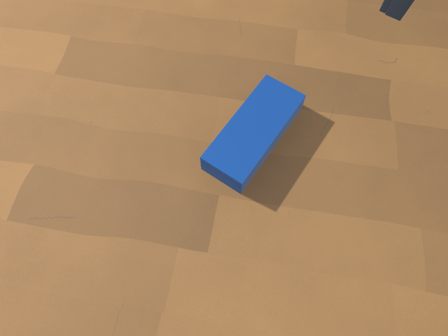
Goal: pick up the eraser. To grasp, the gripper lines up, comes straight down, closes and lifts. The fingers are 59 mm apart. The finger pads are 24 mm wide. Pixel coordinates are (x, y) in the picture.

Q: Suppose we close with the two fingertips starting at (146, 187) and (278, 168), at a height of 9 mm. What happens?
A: It slips out as the fingers close.
